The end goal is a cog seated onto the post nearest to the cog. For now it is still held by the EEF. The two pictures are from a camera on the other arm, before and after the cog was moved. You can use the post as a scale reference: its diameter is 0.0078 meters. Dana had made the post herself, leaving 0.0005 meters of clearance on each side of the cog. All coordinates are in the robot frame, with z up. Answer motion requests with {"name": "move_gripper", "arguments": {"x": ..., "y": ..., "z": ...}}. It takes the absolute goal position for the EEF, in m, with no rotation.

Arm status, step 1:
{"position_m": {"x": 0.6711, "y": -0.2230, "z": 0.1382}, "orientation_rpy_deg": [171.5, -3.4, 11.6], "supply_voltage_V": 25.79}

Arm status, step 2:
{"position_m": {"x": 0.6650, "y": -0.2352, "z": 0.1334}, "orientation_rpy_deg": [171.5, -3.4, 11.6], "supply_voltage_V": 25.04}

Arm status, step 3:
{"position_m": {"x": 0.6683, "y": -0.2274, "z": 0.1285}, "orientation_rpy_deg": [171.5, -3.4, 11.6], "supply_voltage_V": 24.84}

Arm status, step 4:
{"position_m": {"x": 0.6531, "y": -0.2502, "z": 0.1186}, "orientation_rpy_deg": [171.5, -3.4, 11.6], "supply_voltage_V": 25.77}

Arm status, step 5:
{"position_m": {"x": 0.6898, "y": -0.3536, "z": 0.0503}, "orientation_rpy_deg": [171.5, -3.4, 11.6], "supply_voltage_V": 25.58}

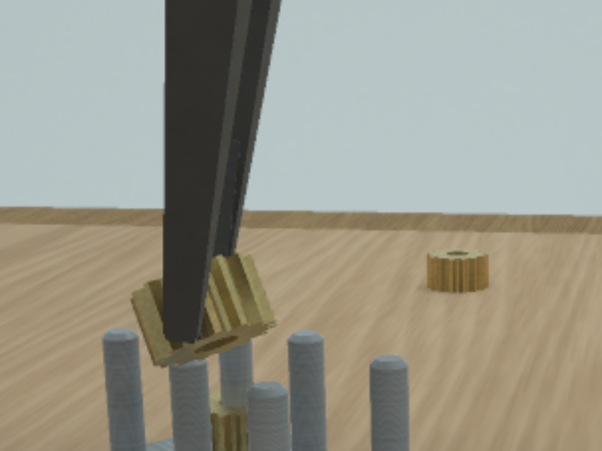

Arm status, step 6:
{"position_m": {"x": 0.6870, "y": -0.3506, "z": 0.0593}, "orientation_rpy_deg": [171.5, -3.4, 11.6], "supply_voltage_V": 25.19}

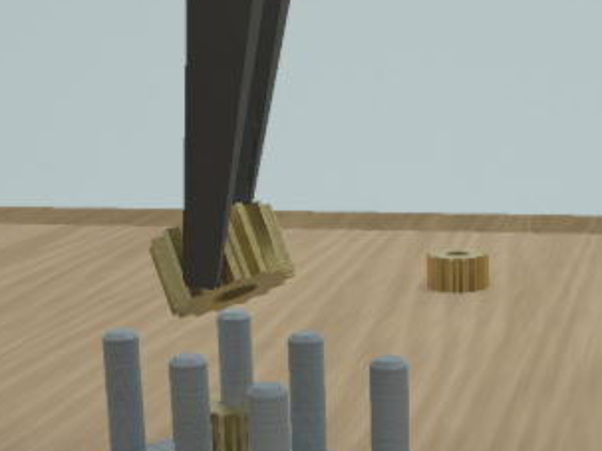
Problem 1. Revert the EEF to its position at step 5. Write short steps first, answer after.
Now at {"x": 0.6870, "y": -0.3506, "z": 0.0593}
Move by {"x": 0.0028, "y": -0.0030, "z": -0.0090}
x: 0.6870 + 0.0028 = 0.6898
y: -0.3506 - 0.0030 = -0.3536
z: 0.0593 - 0.0090 = 0.0503
Final answer: {"name": "move_gripper", "arguments": {"x": 0.6898, "y": -0.3536, "z": 0.0503}}
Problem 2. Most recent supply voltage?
25.19 V
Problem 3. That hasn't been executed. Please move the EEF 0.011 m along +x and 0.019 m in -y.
{"name": "move_gripper", "arguments": {"x": 0.6980, "y": -0.3696, "z": 0.0593}}
